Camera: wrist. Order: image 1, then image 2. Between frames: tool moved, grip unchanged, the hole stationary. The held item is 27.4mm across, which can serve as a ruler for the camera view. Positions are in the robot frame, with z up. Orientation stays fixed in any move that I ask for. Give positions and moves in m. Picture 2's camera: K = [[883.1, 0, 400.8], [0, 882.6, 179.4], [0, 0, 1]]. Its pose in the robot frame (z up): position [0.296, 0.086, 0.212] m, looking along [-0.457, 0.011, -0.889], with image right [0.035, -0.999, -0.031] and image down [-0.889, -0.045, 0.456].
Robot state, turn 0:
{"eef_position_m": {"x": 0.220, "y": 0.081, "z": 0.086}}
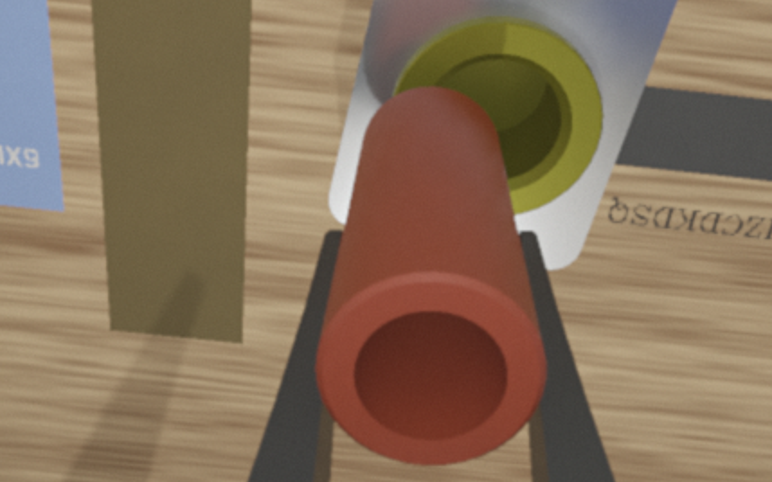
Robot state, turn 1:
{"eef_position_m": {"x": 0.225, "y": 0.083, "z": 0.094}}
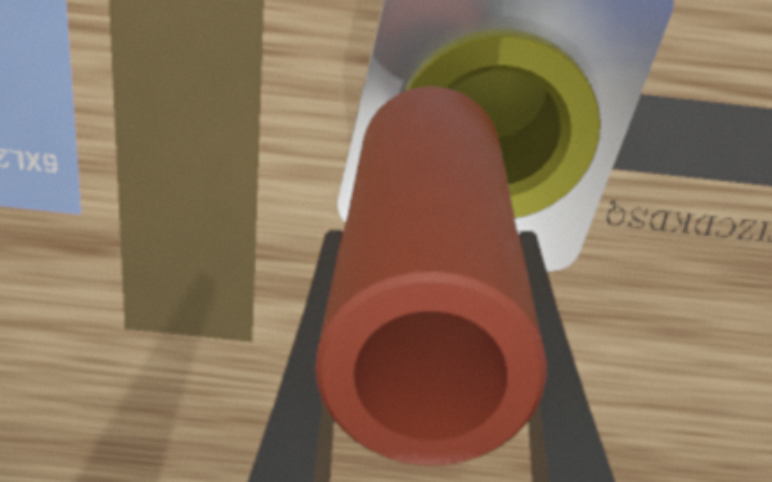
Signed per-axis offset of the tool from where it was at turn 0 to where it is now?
{"x": 0.005, "y": 0.002, "z": 0.008}

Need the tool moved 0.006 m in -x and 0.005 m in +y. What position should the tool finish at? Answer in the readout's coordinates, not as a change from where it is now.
{"x": 0.219, "y": 0.088, "z": 0.094}
